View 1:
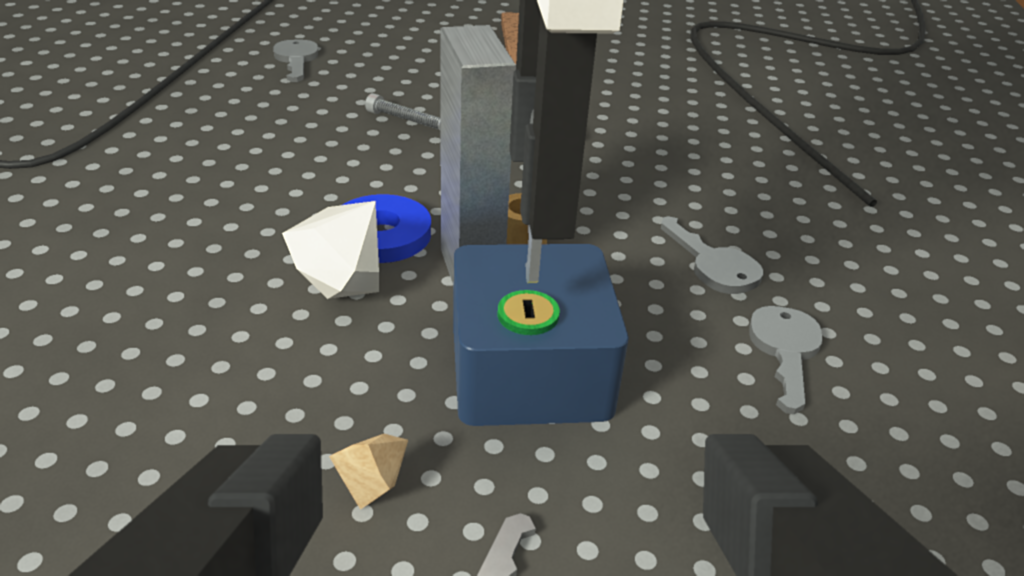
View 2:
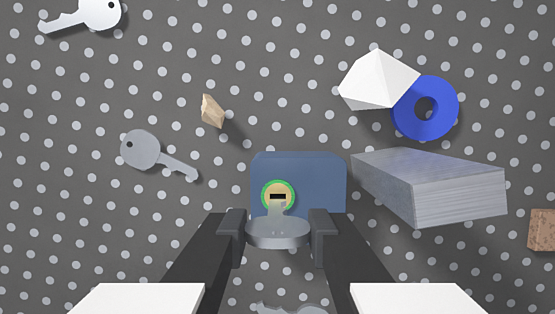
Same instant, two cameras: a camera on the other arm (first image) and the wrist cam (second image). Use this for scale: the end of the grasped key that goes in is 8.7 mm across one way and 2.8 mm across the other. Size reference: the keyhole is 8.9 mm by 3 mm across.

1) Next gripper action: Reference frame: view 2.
It's lined up and straight, so slide it straight in.
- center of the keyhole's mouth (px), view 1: x=528, y=308
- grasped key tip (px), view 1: x=531, y=280
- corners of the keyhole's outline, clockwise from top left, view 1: x=522, y=299, x=532, y=299, x=535, y=318, x=525, y=318
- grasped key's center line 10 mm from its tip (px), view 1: x=533, y=252
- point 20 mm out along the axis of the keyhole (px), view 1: x=533, y=253
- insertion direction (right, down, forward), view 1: [-0.05, 0.79, 0.61]
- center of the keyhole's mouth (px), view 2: x=277, y=196
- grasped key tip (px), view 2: x=277, y=201
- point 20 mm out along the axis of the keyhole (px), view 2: x=277, y=207
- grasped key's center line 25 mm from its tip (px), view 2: x=277, y=217
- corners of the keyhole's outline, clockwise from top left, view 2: x=269, y=193, x=286, y=193, x=286, y=199, x=269, y=199
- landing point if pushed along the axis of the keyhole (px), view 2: x=277, y=196
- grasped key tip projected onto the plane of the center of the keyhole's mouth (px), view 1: x=528, y=308
